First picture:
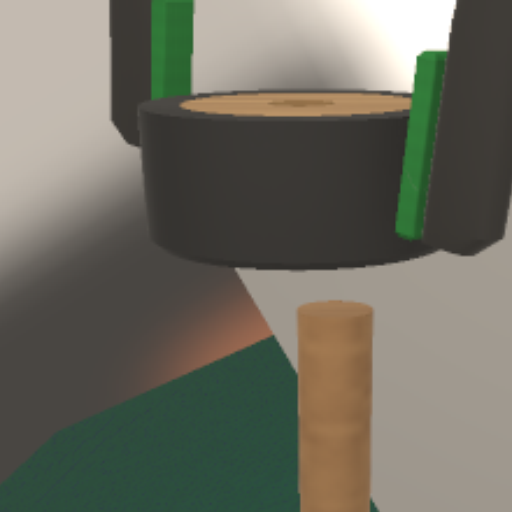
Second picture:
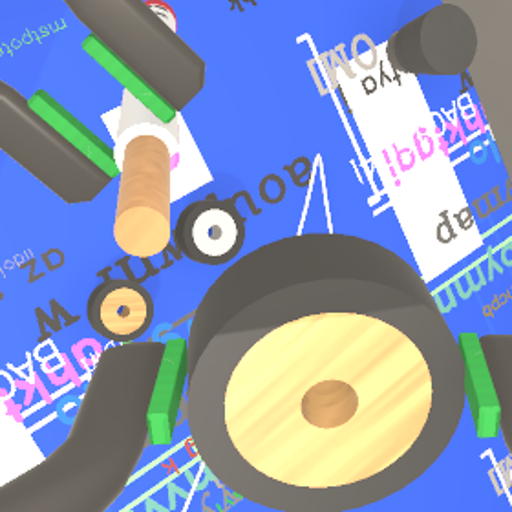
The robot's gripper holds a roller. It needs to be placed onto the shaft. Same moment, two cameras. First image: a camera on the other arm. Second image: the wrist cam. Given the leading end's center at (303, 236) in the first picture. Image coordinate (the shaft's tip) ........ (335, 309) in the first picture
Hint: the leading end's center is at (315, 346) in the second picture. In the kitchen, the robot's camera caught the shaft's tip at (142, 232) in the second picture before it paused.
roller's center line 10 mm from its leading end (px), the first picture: (301, 133)
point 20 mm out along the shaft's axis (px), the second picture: (136, 321)
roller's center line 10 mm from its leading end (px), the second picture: (326, 390)
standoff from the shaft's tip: 1.6 mm
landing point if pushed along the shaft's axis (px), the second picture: (313, 339)
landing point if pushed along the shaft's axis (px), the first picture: (303, 253)

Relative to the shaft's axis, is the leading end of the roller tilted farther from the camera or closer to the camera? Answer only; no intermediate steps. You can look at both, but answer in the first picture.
farther

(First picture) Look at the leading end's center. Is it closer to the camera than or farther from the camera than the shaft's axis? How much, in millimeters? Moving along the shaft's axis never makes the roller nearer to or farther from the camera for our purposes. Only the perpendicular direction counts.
farther, 25.6 mm

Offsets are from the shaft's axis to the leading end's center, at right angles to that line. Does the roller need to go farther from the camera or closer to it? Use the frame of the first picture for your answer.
Closer to the camera, by 25.6 mm.
